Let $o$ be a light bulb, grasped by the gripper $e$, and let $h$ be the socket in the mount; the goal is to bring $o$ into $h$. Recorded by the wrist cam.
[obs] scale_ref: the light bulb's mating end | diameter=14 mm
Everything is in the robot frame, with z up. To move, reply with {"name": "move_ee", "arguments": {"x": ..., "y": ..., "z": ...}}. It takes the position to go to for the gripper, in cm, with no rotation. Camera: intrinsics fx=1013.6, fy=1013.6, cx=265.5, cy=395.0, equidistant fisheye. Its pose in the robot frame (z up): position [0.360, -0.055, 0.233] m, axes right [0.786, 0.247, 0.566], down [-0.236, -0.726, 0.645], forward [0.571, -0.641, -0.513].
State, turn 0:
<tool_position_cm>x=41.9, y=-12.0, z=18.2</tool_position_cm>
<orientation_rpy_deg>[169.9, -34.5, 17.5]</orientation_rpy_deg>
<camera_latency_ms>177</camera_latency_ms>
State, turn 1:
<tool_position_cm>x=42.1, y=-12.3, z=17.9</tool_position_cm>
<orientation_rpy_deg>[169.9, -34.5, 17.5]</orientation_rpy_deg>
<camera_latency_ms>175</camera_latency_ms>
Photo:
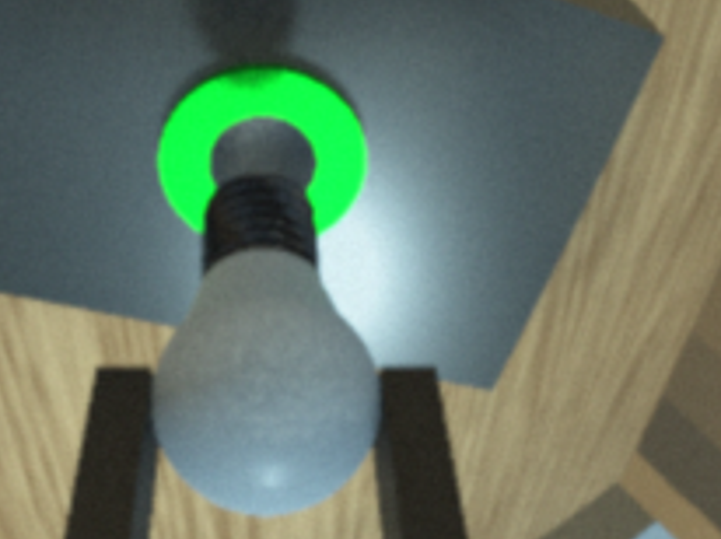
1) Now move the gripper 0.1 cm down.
{"name": "move_ee", "arguments": {"x": 42.1, "y": -12.3, "z": 17.8}}
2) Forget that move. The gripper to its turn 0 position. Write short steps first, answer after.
Now at x=42.1, y=-12.3, z=17.9
Move by x=-0.2, y=0.3, z=0.3
x: 42.1 - 0.2 = 41.9
y: -12.3 + 0.3 = -12.0
z: 17.9 + 0.3 = 18.2
Final answer: {"name": "move_ee", "arguments": {"x": 41.9, "y": -12.0, "z": 18.2}}
